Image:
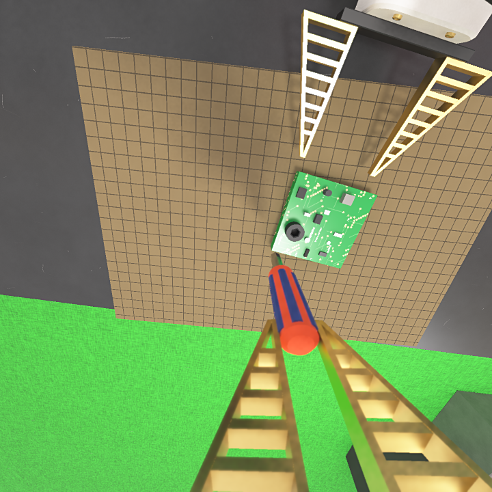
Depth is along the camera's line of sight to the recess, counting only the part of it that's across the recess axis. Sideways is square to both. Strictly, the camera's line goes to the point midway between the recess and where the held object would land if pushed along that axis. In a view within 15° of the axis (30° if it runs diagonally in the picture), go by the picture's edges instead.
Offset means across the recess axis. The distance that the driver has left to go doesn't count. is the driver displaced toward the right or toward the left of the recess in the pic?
toward the left

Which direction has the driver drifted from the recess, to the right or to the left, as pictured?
It has drifted to the left.

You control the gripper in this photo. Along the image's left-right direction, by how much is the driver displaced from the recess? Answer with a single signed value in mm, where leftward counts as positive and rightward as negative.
+26.5 mm
